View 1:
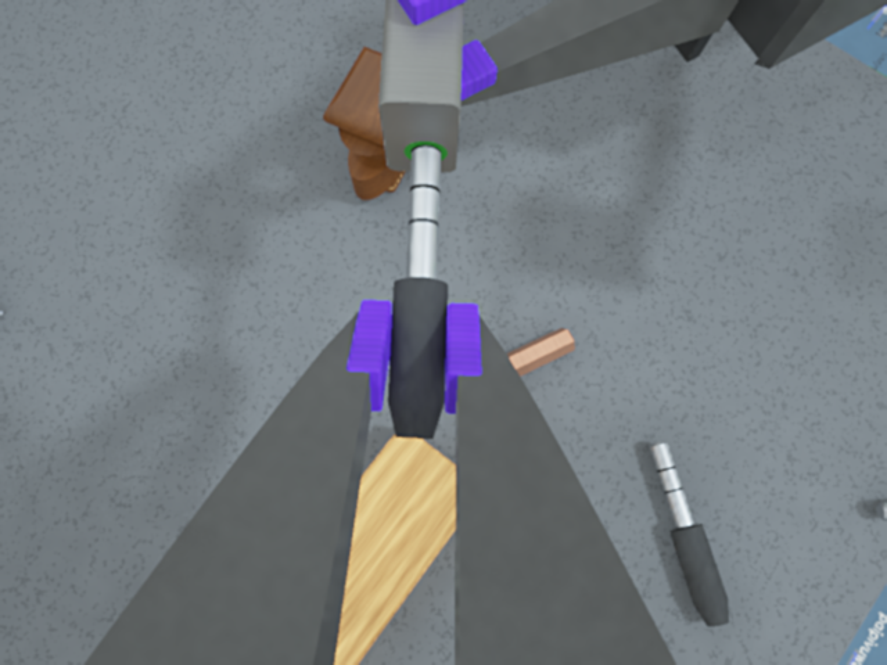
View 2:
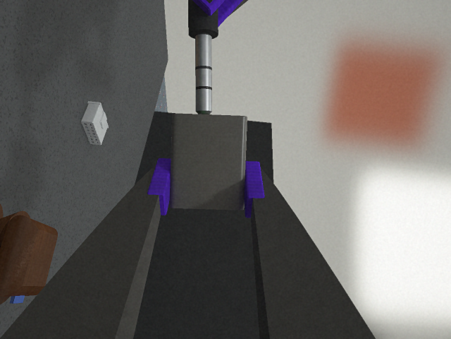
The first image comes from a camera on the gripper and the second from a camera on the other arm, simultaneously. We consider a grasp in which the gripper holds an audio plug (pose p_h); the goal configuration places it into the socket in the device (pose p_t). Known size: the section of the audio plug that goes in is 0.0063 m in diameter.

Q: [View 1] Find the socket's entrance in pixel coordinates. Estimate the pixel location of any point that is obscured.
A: (425, 152)
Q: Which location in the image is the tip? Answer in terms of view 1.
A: (426, 150)
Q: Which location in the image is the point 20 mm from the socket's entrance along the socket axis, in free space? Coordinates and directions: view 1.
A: (422, 237)
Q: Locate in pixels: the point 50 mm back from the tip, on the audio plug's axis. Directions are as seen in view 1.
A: (416, 381)
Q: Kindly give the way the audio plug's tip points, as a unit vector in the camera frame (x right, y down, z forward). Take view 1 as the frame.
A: [0.03, -0.98, 0.20]
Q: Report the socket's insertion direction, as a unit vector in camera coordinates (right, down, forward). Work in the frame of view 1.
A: [0.03, -0.97, 0.23]
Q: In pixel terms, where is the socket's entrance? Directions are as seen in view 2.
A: (197, 116)
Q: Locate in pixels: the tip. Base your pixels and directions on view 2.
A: (203, 114)
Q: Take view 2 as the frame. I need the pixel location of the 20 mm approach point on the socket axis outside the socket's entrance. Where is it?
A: (199, 63)
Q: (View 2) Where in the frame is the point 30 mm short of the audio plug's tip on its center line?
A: (203, 34)
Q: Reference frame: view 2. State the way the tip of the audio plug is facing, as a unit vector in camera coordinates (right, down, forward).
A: [0.00, 1.00, 0.04]
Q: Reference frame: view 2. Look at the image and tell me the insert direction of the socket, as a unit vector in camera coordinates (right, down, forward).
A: [-0.03, 1.00, 0.04]
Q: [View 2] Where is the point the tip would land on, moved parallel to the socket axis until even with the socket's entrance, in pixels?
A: (203, 116)
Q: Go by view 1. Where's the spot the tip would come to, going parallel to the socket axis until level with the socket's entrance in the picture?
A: (426, 146)
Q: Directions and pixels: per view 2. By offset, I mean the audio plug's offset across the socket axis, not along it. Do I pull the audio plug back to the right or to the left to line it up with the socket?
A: left
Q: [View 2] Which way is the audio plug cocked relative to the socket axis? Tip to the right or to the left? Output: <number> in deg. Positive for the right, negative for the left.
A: 2
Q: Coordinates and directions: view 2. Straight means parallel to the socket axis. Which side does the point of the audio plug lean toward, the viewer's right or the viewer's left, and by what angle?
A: The viewer's right, 2°
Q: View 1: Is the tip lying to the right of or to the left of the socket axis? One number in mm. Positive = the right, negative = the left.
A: 0.1
